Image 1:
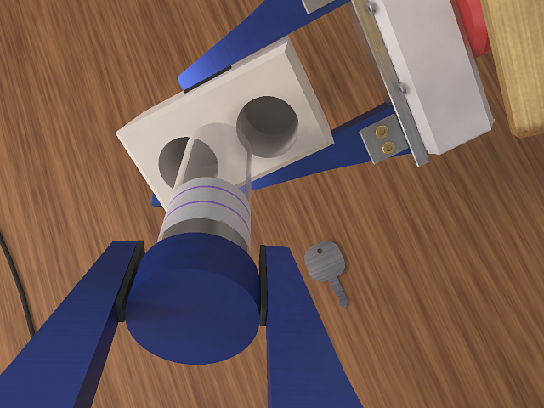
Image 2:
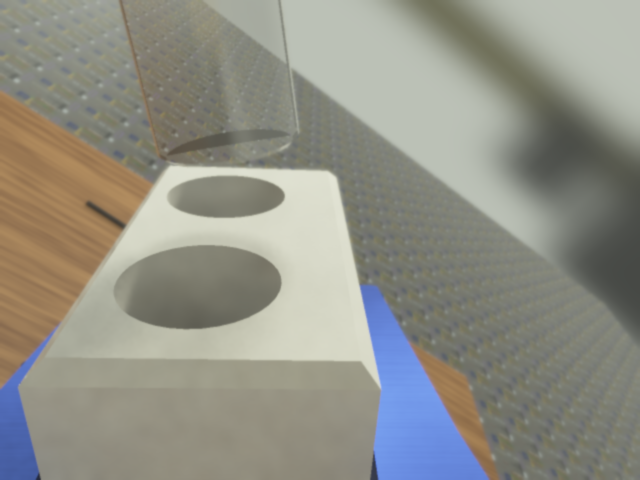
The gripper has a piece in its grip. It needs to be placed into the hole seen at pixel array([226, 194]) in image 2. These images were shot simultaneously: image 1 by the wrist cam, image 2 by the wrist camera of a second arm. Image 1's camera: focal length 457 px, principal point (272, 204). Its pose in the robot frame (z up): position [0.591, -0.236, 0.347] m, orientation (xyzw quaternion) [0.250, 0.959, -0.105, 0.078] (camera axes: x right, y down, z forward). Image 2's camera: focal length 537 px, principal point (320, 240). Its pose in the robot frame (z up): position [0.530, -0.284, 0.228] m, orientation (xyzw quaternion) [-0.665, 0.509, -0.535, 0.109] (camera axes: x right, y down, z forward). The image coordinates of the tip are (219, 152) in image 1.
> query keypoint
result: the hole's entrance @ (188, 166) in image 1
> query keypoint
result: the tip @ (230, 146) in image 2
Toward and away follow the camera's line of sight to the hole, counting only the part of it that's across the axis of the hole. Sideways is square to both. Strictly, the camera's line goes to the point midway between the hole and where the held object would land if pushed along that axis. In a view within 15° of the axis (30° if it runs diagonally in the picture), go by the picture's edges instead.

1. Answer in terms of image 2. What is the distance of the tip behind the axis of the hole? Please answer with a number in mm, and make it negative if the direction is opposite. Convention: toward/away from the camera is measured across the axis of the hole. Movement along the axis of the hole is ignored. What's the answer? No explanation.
-19
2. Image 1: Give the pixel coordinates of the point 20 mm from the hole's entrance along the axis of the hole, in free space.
(177, 184)
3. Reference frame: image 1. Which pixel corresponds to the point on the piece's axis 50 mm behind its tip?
(206, 232)
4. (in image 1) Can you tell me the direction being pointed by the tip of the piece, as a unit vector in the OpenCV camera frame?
[-0.03, -0.53, 0.85]
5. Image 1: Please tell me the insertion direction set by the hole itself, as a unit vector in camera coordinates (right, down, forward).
[0.04, -0.40, 0.92]
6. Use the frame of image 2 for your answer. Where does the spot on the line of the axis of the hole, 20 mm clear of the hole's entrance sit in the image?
(224, 98)
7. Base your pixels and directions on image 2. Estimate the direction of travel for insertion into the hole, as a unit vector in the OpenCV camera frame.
[-0.05, 0.90, 0.44]
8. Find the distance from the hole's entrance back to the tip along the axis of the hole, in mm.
16 mm
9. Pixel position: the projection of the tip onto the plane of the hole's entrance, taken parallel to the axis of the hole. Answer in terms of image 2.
(232, 232)
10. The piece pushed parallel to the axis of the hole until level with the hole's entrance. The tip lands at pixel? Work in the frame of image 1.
(225, 140)
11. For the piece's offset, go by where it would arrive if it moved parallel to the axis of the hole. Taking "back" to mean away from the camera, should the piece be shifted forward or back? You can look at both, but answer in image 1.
back
